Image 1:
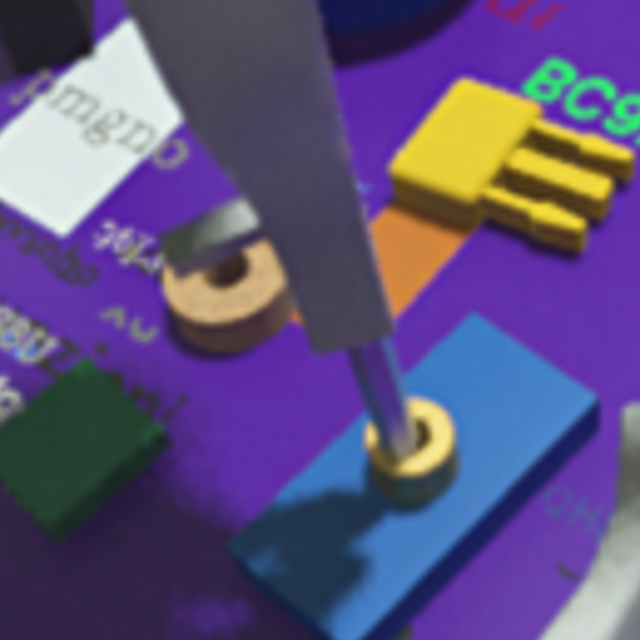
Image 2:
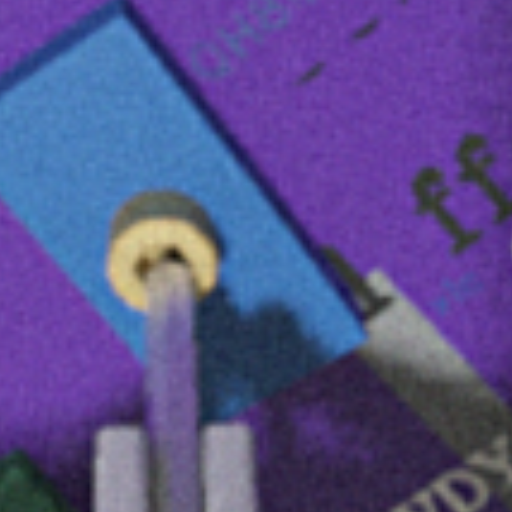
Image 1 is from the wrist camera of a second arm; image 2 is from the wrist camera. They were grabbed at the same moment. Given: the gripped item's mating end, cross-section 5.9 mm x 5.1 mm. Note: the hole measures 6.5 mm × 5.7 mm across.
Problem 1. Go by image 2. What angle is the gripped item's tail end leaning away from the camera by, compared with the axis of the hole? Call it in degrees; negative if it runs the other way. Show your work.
Leading end at (169, 280)
30 mm back along its center line: (175, 440)
If it were straight, that would be at (174, 431)
The difference has a component of 9.2 px further from the camera
At about 8.14 px/mm, that's 9.2 / 8.14 = 1.1 mm
Its tail end leans asin(1.1 / 30) = 2° that way, so its leading end points nearer to the camera
=> 2
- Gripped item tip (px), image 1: (400, 442)
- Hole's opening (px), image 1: (408, 435)
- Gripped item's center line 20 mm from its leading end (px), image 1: (372, 358)
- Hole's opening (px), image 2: (162, 269)
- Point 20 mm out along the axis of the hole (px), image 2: (164, 364)
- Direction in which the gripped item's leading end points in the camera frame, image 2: [0.00, -0.60, 0.80]
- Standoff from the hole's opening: 0.2 mm
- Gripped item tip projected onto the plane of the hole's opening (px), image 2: (169, 279)
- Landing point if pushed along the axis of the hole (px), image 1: (400, 443)
